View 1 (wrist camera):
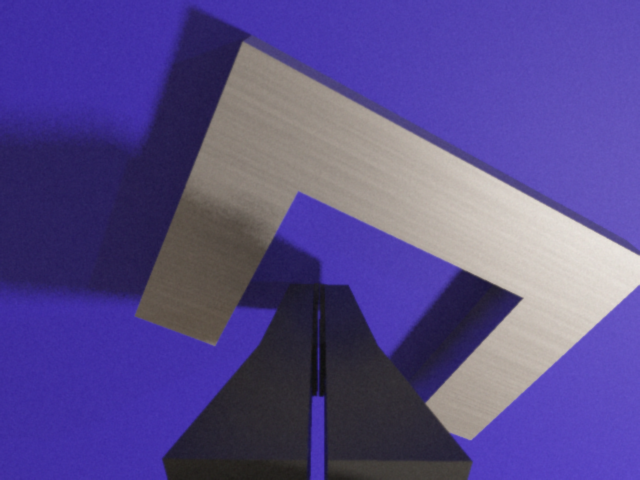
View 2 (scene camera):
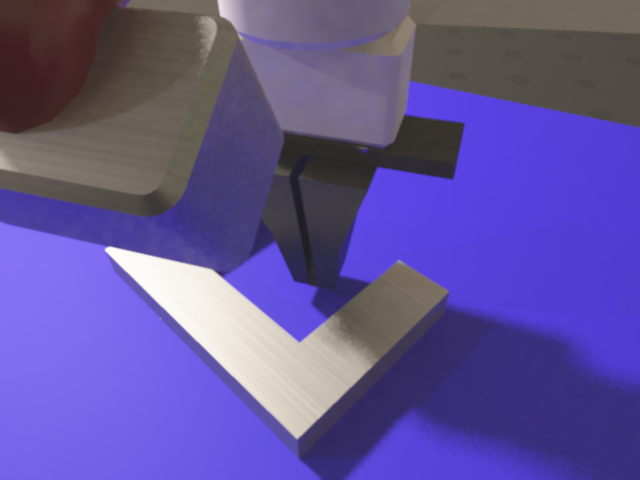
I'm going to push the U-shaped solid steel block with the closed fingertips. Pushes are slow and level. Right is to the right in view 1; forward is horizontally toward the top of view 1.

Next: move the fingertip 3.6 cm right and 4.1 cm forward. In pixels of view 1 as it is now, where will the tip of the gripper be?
[471, 173]

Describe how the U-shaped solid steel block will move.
It slides, and turns clockwise by about 10° (seen from above).
